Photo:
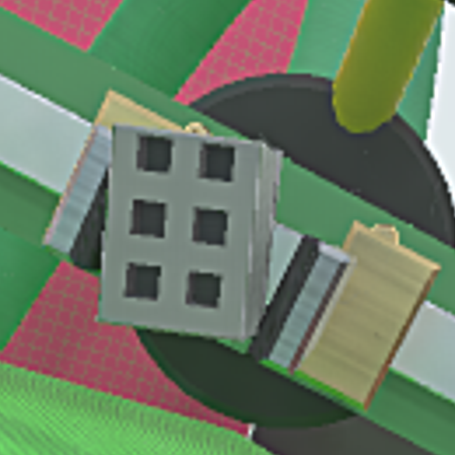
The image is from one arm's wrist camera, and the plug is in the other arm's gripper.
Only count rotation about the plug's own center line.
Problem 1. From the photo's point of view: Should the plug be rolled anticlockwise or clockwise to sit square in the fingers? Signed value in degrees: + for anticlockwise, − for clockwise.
-20

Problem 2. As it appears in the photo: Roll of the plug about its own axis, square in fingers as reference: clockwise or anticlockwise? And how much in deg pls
20° anticlockwise

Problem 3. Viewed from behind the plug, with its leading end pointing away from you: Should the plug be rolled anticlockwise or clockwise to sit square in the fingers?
Anticlockwise

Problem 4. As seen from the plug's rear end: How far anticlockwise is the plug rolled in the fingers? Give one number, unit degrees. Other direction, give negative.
-20
